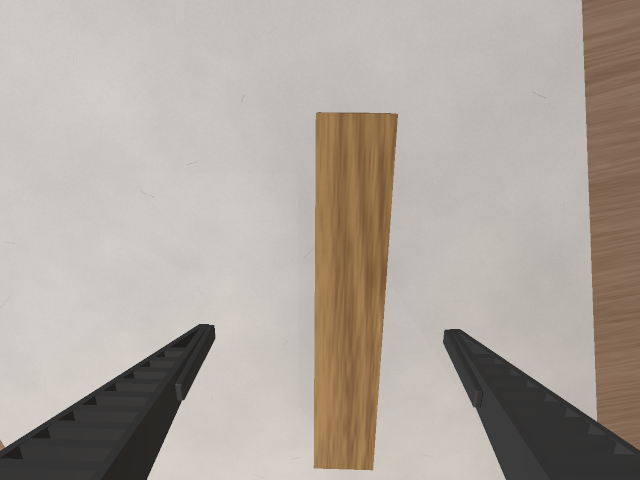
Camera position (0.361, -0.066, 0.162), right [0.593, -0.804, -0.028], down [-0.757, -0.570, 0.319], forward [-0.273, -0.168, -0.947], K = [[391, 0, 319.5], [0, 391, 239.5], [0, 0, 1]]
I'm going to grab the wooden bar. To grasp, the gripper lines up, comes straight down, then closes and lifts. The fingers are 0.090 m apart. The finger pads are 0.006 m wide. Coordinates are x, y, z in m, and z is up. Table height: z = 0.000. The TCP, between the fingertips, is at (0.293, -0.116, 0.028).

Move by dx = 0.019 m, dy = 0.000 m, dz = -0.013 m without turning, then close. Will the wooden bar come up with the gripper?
Yes.

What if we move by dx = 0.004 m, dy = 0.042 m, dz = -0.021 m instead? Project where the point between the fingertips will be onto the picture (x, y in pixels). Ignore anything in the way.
(254, 248)

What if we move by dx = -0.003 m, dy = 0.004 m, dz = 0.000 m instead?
(314, 333)
